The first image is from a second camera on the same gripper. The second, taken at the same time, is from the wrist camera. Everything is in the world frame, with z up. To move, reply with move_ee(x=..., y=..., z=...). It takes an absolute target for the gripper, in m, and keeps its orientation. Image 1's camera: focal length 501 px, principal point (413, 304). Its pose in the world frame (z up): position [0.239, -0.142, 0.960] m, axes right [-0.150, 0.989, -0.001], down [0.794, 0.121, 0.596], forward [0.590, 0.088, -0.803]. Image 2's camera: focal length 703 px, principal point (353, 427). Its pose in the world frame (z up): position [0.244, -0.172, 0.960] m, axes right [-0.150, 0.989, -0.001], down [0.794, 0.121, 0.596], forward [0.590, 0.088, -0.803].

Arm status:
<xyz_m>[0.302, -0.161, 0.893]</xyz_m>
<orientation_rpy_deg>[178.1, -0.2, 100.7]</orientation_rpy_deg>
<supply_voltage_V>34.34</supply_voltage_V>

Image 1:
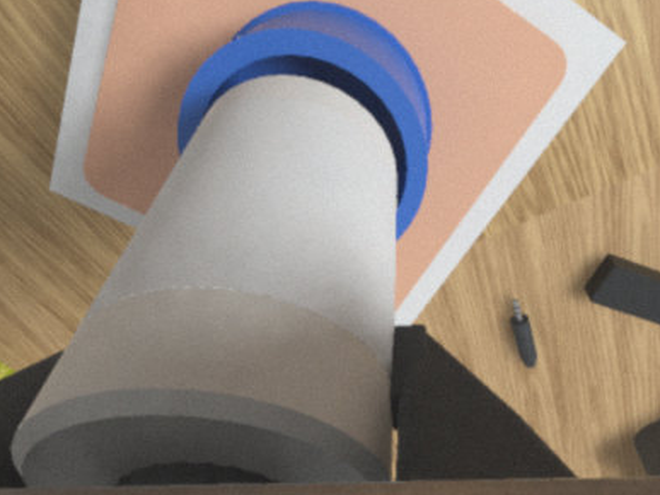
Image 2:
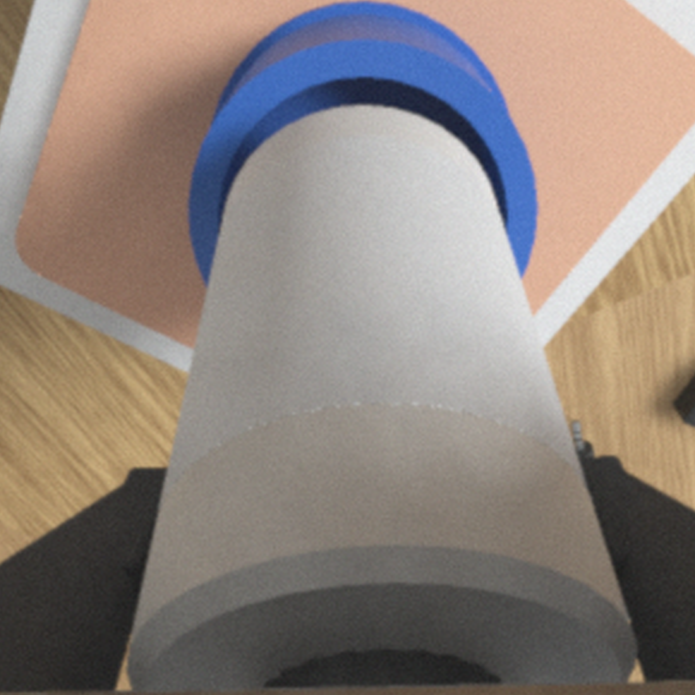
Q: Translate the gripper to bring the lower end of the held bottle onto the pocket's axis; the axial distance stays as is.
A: move_ee(x=0.303, y=-0.160, z=0.893)
